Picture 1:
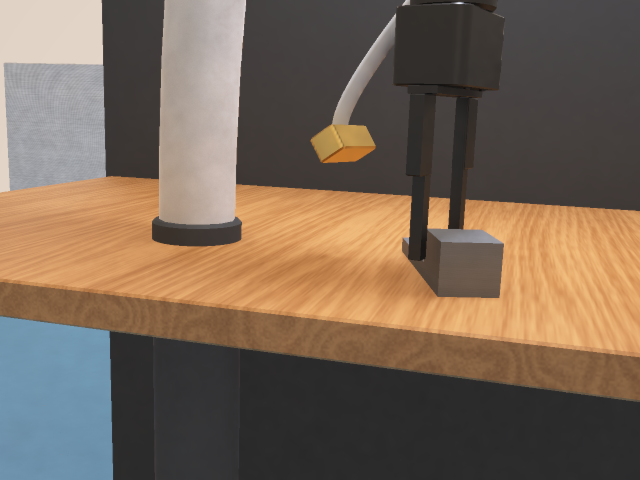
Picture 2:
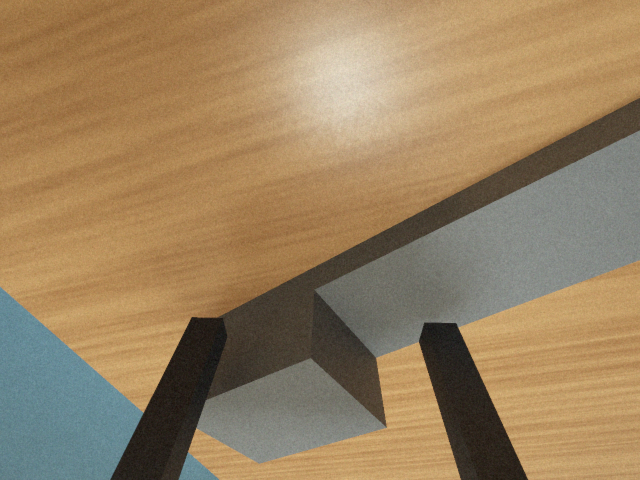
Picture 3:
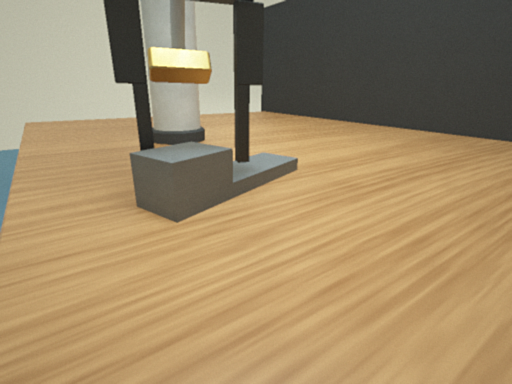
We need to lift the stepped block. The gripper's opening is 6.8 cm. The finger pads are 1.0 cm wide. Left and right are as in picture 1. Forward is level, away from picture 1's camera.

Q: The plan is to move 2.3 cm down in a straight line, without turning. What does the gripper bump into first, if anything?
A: The stepped block
